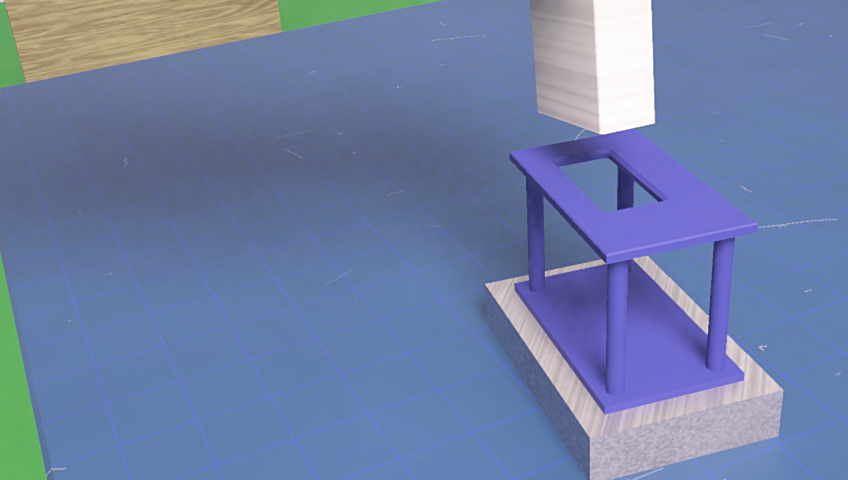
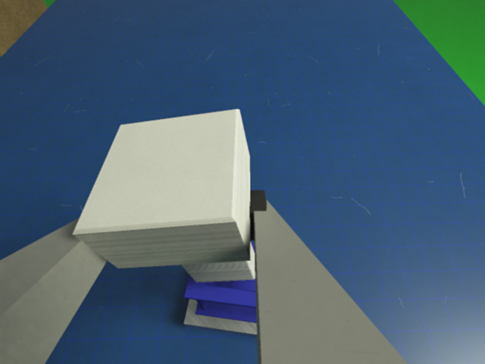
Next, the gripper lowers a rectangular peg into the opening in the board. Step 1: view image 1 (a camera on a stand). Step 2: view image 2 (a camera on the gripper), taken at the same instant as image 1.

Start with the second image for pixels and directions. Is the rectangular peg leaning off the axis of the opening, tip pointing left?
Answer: no

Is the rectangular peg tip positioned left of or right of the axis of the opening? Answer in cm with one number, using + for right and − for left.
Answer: -0.5

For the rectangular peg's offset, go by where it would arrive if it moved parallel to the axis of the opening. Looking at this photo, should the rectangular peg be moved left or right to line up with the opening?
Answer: It should be moved right.

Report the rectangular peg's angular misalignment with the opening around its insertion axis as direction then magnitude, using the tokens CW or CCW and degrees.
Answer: CCW 7

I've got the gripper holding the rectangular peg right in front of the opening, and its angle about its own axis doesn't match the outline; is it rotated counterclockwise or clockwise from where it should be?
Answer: It's rotated 7° counterclockwise from where it should be.

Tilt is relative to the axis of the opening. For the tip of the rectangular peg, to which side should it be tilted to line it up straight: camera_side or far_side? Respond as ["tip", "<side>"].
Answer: ["tip", "far_side"]

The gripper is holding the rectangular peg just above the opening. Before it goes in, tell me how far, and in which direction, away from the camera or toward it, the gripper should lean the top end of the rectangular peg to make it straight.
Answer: 3 degrees, toward the camera
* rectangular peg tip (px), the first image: [593, 116]
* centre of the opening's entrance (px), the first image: [606, 178]
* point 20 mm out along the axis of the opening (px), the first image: [607, 109]
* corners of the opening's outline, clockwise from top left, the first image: [553, 159], [607, 149], [665, 198], [605, 210]
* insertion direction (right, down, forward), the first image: [0.07, 0.88, 0.47]
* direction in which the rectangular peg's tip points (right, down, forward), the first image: [0.10, 0.94, 0.33]
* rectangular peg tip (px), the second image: [225, 267]
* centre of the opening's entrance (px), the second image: [234, 274]
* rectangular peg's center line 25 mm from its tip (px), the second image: [214, 248]
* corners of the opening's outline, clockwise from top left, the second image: [209, 258], [263, 264], [260, 291], [204, 283]
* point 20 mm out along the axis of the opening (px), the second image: [232, 262]
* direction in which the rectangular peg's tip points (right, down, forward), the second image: [0.17, 0.62, 0.77]
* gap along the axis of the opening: 1.7 cm
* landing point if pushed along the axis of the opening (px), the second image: [227, 276]
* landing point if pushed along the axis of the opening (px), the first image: [593, 173]
